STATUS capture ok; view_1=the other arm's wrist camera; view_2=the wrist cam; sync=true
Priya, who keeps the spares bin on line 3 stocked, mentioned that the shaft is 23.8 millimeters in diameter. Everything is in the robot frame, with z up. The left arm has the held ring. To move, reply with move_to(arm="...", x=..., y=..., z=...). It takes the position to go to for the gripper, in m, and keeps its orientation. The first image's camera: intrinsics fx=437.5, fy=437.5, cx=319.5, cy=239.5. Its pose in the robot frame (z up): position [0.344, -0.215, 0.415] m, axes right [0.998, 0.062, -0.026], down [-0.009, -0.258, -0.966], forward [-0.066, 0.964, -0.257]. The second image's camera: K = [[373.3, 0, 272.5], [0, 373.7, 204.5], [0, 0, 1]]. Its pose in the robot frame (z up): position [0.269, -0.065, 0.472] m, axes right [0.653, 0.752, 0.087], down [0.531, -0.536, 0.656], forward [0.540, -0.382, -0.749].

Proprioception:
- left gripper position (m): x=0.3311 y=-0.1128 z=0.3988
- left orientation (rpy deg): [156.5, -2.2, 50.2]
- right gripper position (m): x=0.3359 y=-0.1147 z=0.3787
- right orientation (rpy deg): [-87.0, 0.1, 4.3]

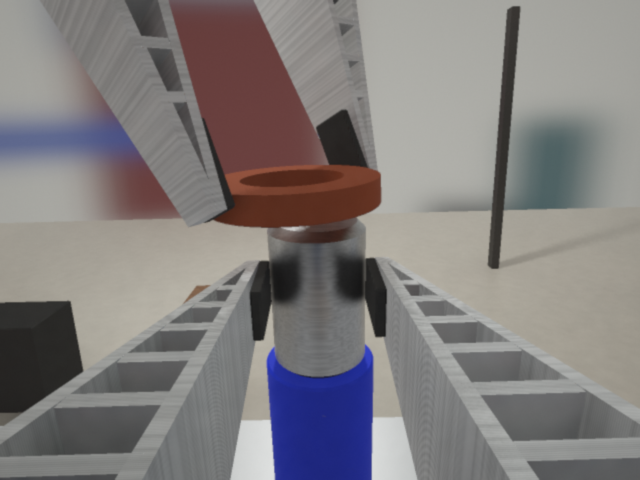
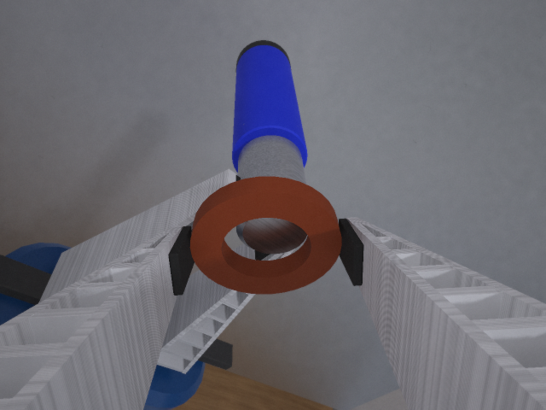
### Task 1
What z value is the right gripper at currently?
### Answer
0.3787

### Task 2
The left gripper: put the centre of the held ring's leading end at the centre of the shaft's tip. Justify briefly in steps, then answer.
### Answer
Now at x=0.3311 y=-0.1128 z=0.3988
Move by x=0.0052 y=-0.0005 z=-0.0038
x: 0.3311 + 0.0052 = 0.3363
y: -0.1128 - 0.0005 = -0.1133
z: 0.3988 - 0.0038 = 0.3950
Final answer: move_to(arm="left", x=0.3363, y=-0.1133, z=0.3950)

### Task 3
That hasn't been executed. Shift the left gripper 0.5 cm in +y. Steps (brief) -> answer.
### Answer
Now at x=0.3311 y=-0.1128 z=0.3988
Move by x=0.0000 y=0.0050 z=0.0000
x: 0.3311 + 0.0000 = 0.3311
y: -0.1128 + 0.0050 = -0.1078
z: 0.3988 + 0.0000 = 0.3988
Final answer: move_to(arm="left", x=0.3311, y=-0.1078, z=0.3988)
